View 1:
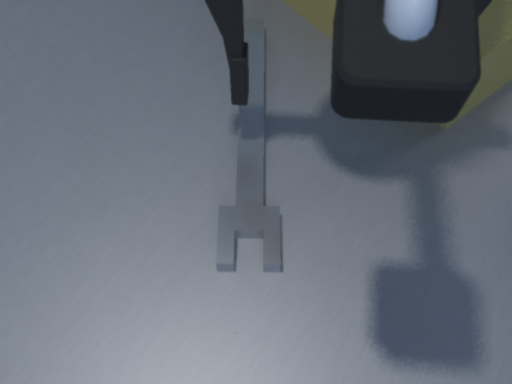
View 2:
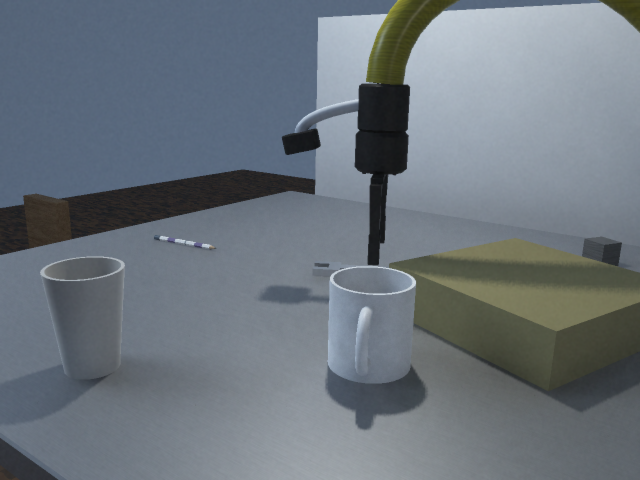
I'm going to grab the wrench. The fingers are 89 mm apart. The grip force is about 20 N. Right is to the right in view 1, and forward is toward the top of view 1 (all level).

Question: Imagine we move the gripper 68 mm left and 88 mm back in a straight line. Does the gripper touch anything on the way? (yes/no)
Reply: no
